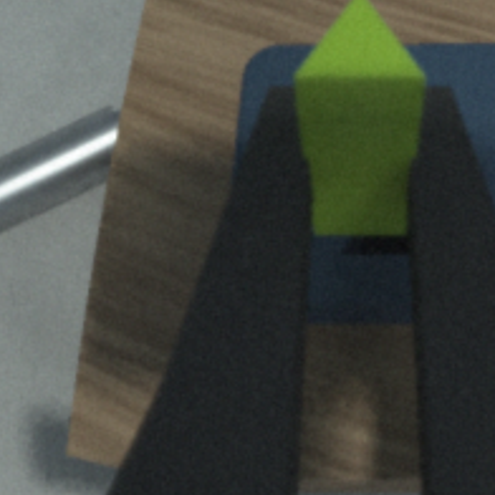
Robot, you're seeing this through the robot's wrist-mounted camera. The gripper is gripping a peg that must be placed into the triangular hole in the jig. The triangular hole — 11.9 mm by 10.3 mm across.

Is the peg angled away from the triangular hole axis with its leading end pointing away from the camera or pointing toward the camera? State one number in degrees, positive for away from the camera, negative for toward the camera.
0
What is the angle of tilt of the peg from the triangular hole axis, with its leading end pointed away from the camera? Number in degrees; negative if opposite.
0
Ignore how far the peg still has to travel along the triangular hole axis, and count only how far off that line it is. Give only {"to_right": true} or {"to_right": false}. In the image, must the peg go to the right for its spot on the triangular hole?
{"to_right": true}
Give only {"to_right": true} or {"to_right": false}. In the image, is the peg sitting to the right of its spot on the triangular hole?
{"to_right": false}
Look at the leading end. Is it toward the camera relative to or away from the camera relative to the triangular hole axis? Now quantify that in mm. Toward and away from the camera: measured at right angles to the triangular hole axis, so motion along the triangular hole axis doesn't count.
Away, 0.5 mm
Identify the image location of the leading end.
(360, 212)
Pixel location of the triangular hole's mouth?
(383, 232)
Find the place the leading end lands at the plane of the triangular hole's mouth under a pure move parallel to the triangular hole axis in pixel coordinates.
(360, 228)
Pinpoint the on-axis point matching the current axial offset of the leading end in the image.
(384, 216)
